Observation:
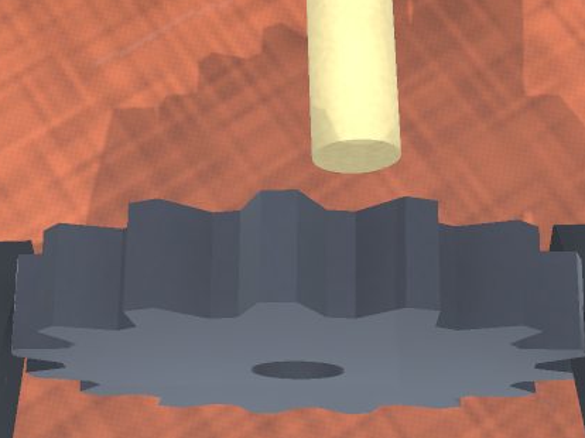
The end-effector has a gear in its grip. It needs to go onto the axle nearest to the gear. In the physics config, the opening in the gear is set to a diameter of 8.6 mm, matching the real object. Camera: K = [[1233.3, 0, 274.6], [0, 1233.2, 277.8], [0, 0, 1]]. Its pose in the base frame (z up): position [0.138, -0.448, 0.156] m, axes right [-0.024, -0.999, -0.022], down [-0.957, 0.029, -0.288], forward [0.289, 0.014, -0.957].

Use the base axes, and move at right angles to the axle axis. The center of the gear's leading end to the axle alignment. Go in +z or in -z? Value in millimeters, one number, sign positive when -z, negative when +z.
-0.7
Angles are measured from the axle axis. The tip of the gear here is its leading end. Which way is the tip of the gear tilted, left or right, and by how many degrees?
Right, 2 degrees
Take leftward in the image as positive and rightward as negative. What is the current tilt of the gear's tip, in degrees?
-2°
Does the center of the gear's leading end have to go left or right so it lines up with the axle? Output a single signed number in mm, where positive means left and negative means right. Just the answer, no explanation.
-5.8
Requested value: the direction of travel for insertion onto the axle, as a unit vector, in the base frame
[1.00, 0.00, 0.00]
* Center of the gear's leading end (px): (298, 280)
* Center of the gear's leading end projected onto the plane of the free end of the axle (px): (295, 161)
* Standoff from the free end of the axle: 11.8 mm
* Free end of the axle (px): (356, 156)
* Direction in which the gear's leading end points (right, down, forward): [0.02, -0.97, 0.26]
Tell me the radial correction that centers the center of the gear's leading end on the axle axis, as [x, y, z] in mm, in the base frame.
[0.0, -5.8, 0.7]
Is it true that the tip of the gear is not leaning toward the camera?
No
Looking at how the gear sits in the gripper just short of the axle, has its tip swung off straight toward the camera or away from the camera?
Its tip has swung 2° toward the camera.
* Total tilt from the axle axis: 3 deg
